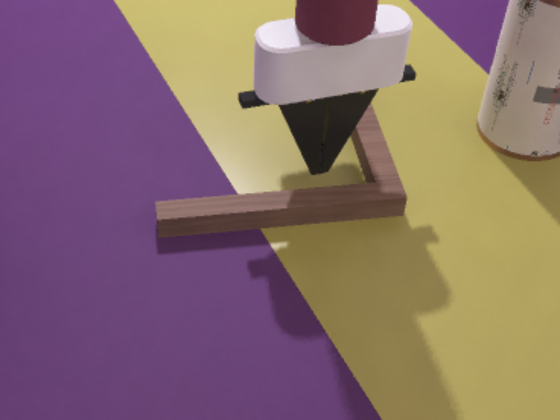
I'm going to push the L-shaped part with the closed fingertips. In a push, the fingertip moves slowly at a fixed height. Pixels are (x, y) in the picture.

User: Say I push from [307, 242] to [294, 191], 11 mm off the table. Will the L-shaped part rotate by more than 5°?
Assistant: Yes
